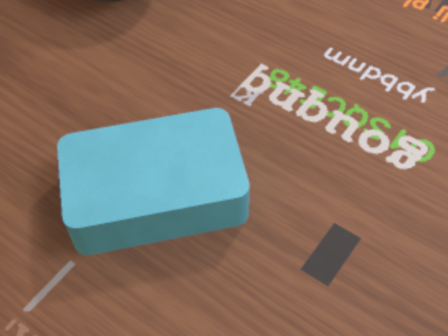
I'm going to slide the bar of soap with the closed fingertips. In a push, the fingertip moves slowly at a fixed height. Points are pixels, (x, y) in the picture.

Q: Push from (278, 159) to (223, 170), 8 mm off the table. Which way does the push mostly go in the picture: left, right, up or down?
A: left

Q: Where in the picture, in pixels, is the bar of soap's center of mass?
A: (153, 179)

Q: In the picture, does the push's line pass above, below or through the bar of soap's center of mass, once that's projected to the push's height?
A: Through it

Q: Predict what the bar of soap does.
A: It slides along with almost no turn.
